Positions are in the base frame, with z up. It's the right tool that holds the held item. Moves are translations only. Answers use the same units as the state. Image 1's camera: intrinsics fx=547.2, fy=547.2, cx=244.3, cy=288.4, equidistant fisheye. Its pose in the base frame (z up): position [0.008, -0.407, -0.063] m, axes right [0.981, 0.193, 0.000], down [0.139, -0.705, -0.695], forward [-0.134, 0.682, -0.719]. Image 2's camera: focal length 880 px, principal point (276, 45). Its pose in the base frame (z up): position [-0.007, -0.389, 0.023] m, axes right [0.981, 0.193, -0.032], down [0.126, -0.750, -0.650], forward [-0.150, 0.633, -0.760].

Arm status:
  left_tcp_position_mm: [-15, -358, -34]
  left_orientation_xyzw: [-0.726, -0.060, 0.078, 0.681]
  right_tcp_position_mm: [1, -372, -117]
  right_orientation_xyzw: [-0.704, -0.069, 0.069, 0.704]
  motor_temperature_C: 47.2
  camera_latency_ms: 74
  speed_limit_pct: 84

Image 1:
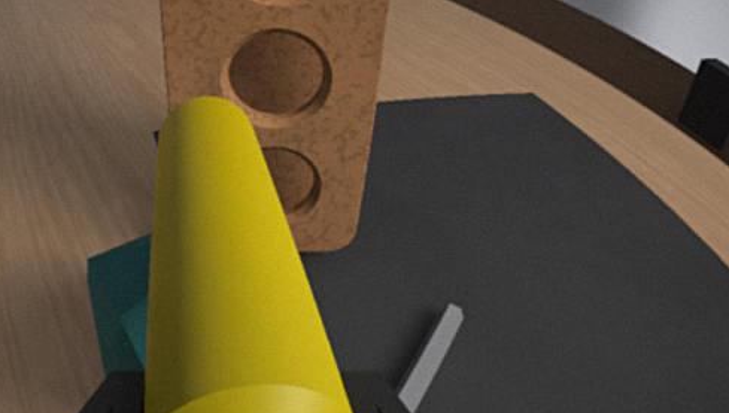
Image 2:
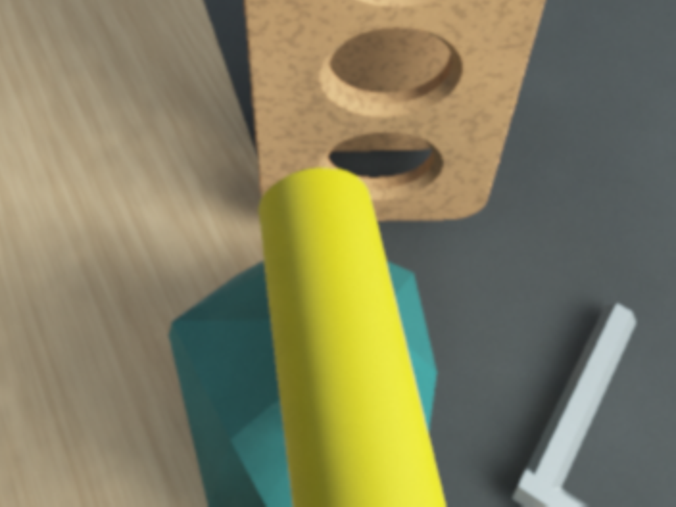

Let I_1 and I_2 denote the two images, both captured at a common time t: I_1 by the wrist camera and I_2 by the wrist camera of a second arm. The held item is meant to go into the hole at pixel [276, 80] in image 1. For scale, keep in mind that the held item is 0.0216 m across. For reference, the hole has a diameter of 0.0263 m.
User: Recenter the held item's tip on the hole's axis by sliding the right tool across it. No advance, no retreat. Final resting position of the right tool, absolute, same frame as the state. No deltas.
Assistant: [18, -369, -115]
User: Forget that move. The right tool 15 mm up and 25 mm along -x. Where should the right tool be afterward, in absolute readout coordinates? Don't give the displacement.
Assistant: [-24, -372, -102]
